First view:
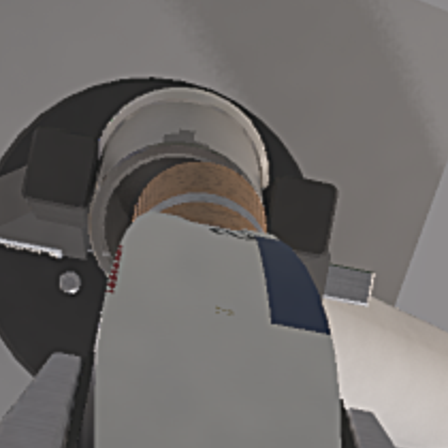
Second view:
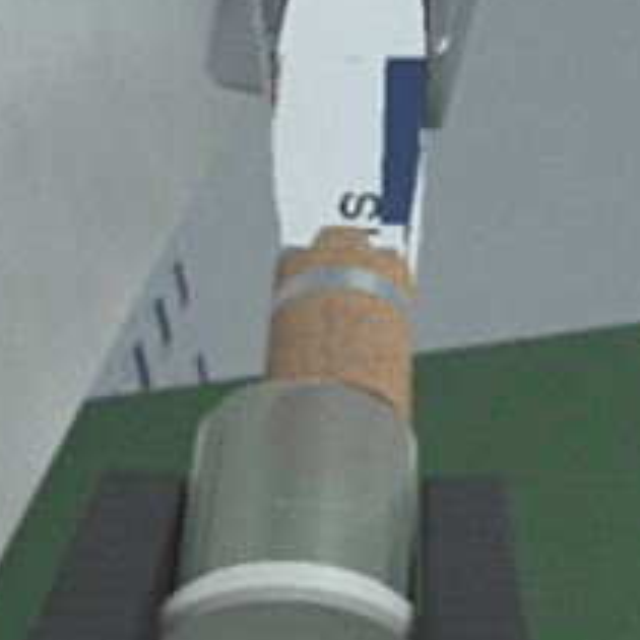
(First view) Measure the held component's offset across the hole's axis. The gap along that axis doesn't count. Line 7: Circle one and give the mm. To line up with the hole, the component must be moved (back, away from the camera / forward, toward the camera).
Back, away from the camera, 3 mm
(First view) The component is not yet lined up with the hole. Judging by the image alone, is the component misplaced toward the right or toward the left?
Toward the right
